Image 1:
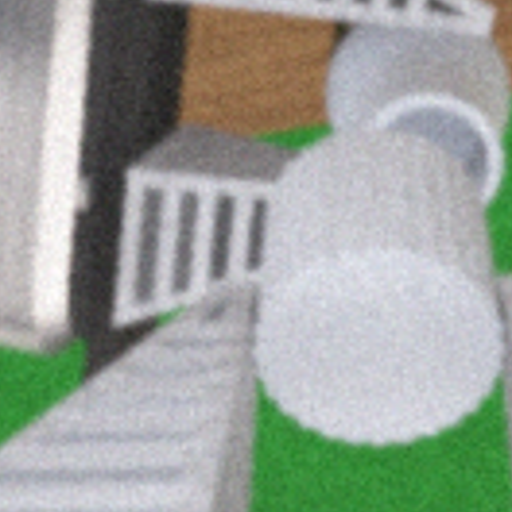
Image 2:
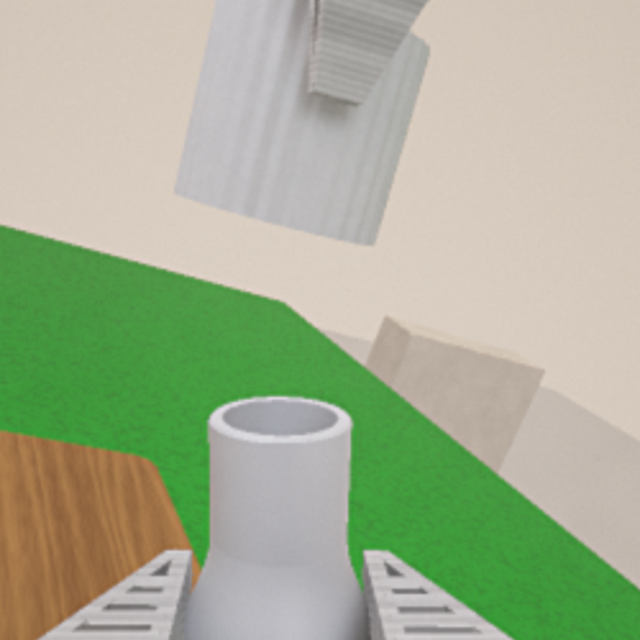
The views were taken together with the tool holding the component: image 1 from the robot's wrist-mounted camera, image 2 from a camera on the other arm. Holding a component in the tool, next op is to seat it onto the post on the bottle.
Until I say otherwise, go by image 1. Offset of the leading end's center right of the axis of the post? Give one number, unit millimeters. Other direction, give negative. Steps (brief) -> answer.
Leading end at (375, 220), post at (429, 163)
Gap along the axis ≈ 26.8 mm
Pushed straight on, it lands at (373, 149)
Its miss has a component of 54.6 px left
Scale that way ≈ 7.61 px/mm
Offset = 54.6 / 7.61 = 7.2 mm
Final answer: -7.2
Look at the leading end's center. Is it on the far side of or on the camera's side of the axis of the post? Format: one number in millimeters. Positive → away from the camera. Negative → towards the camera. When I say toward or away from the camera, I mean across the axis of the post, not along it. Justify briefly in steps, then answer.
Image 1: leading end at (375, 220), post at (429, 163)
Image 2: leading end at (274, 219), post at (280, 416)
Let g be the gap along the axis, d the offset away from image 1's camera, and s the offset to the right in image 1
s ≈ -7.2 mm
In image 1 it looks 5.3 mm out along the axis: 0.31 g + 0.95 d + 0.06 s = 5.3
In image 2 it looks 23.1 mm out along the axis: 0.95 g + 0.07 d + 0.3 s = 23.1
Solving: g = 26.8 mm, d = -2.7 mm
Final answer: -2.7
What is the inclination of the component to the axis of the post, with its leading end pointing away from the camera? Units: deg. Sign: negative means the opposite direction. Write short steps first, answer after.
If it were straight, the component would be seen about 21° from end-on
It's seen about 35° from end-on
Its back end leans 35 - 21 = 14° away from the camera, so its leading end points towards the camera
Final answer: -14
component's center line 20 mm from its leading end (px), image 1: (378, 338)
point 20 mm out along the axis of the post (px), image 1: (438, 216)
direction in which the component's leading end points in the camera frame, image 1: [0.00, -0.46, 0.89]
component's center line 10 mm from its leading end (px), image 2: (296, 132)
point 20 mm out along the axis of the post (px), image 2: (282, 268)
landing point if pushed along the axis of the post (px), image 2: (272, 435)
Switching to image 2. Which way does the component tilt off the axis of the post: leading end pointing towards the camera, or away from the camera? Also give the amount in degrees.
towards, 2°
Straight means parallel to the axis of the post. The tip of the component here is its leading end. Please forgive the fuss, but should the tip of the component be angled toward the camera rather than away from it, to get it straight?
No
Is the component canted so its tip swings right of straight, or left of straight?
Left
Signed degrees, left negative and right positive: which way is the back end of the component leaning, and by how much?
+14°
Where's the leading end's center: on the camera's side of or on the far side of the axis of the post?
camera's side
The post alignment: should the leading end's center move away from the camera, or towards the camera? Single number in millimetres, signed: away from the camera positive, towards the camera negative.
7.6
